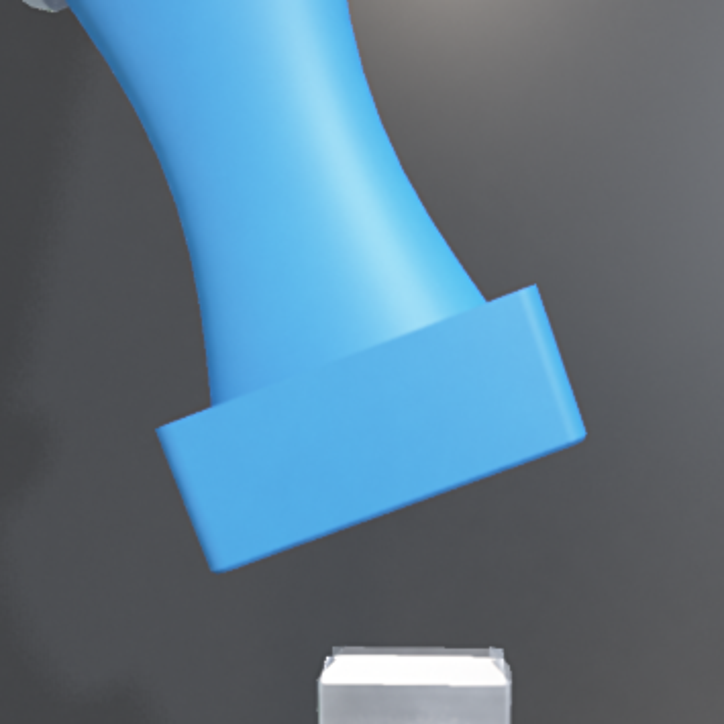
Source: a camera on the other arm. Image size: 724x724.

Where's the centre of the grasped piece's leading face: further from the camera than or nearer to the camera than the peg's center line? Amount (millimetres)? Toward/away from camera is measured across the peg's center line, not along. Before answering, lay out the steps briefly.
Leading end at (398,495), peg at (415,652)
Gap along the axis ≈ 12.4 mm
Pushed straight on, it lands at (398,668)
Its miss has a component of 15.7 px nearer to the camera
Scale that way ≈ 2.86 px/mm
Offset = 15.7 / 2.86 = 5.5 mm
Answer: 5.5 mm nearer
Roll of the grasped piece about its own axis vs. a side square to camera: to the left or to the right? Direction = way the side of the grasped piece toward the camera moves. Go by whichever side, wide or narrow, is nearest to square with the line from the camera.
left
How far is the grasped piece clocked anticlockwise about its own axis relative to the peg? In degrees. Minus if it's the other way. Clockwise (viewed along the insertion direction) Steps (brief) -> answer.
Across its leading end, its midline runs from (228,557) to (573,431)
Matched to the peg, that would run from (229,555) to (574,431)
So it's rolled about 3° anticlockwise
Answer: +3
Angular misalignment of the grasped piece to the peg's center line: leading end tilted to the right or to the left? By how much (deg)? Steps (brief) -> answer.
Leading end at (398,495)
30 mm back along its center line: (244,73)
If it were straight, that would be at (398,42)
The difference has a component of 153.9 px to the left
At about 15.02 px/mm, that's 153.9 / 15.02 = 10.2 mm
Its back end leans asin(10.2 / 30) = 20° that way, so its leading end points to the right
Answer: 20 deg right
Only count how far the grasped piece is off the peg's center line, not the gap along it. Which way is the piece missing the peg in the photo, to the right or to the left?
It's missing it to the left.
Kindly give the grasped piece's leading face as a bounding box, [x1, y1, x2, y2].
[209, 424, 590, 578]
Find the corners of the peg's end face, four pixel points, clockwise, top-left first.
(333,644), (502,646), (503,661), (325,659)
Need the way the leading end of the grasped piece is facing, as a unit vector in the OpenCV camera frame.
[0.35, 0.92, 0.16]
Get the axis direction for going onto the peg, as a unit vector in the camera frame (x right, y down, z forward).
[0.01, 0.98, 0.18]
